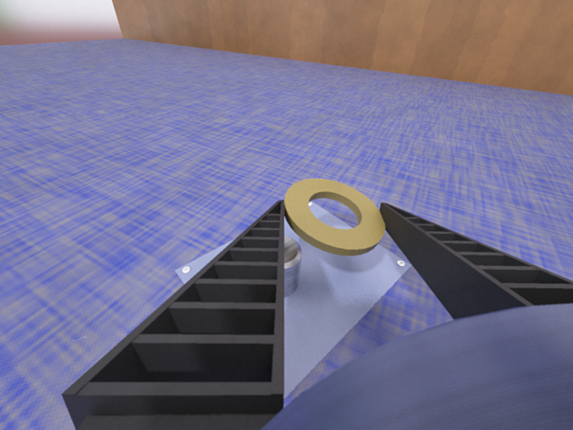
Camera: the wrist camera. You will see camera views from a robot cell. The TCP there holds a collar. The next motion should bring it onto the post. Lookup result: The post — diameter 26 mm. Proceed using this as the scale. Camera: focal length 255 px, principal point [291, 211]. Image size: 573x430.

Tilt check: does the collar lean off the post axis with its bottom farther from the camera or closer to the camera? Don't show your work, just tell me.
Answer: farther

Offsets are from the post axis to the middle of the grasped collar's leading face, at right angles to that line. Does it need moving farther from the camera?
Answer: No.

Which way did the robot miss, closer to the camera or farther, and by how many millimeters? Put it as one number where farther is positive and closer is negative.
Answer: +15.4 mm

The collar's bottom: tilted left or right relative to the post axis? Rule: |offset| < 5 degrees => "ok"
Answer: left

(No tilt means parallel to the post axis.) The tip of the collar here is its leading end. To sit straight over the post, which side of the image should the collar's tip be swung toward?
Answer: Right
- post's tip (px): [278, 248]
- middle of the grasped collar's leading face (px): [332, 215]
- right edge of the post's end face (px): [298, 250]
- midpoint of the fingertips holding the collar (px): [331, 210]
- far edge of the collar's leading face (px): [332, 187]
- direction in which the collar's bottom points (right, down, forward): [-0.23, 0.73, 0.64]
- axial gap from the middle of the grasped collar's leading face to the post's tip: 14.9 mm
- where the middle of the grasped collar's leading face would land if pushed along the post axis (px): [328, 235]
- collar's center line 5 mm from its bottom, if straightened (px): [333, 208]
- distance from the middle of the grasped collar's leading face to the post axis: 31.8 mm
